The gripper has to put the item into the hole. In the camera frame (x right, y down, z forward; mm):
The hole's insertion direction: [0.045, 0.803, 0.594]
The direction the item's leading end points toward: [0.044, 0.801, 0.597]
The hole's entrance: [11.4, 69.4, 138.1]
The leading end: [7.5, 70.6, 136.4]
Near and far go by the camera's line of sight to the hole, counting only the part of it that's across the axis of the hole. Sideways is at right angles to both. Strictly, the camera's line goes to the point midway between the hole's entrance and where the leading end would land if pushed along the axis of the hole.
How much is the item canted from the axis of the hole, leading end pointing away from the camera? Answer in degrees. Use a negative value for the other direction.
0
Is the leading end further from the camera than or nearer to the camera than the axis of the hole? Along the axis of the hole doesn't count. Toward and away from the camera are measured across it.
nearer
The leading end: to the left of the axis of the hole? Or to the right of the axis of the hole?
left
